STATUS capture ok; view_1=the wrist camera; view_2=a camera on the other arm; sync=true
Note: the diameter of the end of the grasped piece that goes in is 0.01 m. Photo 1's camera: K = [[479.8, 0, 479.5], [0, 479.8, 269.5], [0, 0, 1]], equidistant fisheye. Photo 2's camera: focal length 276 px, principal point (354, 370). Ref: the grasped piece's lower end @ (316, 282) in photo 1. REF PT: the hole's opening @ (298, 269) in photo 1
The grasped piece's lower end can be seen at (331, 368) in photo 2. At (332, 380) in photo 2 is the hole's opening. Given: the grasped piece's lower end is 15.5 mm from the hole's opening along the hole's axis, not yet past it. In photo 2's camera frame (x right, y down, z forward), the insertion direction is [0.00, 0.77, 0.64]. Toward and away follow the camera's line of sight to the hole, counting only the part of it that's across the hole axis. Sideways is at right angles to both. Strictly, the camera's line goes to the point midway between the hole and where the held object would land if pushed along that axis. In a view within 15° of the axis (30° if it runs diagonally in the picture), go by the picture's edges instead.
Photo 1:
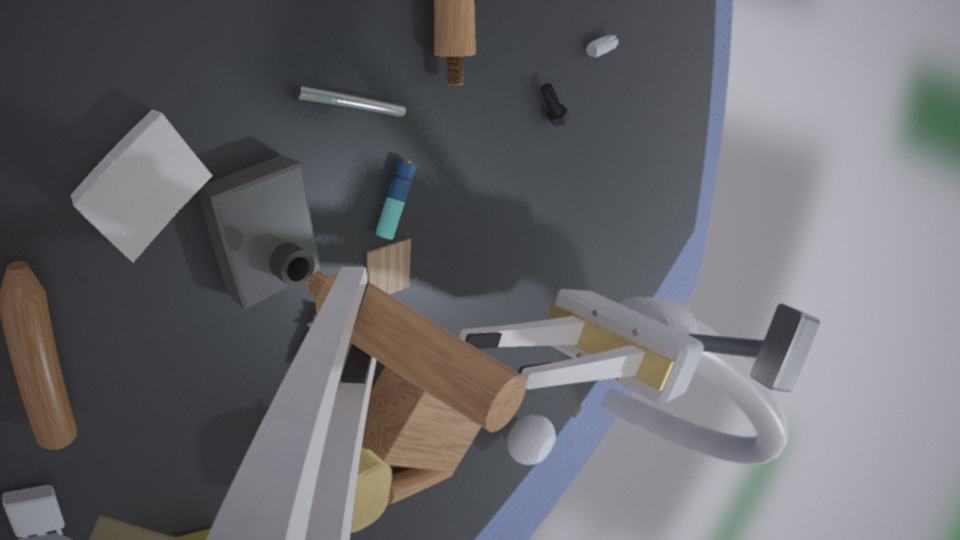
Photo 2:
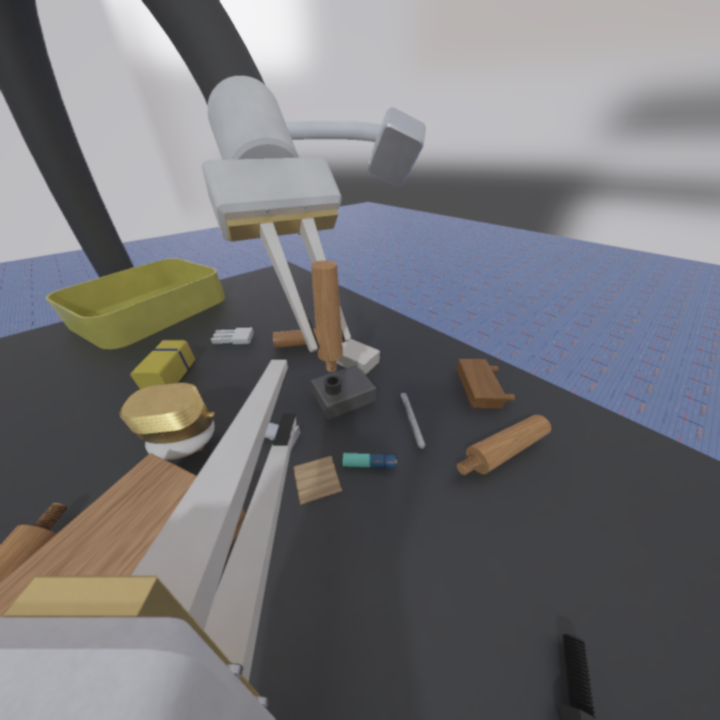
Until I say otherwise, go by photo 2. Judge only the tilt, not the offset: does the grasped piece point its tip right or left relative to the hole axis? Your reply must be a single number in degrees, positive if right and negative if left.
0

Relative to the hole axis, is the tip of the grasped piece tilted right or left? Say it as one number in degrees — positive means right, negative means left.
0

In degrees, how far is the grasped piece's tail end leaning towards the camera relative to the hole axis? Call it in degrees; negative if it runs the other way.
0

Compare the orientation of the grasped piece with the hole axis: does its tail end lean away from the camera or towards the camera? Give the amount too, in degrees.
0°

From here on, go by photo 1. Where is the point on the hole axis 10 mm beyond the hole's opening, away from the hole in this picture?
(310, 277)

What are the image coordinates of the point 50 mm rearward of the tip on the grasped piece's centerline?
(395, 335)

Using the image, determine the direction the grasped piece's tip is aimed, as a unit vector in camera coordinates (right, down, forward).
[-0.76, -0.35, 0.54]

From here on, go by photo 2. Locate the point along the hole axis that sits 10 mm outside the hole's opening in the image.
(332, 373)

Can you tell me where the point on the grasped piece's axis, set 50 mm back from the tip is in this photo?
(328, 322)

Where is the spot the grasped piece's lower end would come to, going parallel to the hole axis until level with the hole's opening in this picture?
(332, 380)

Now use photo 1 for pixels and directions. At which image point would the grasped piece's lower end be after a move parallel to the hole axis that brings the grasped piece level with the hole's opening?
(297, 269)
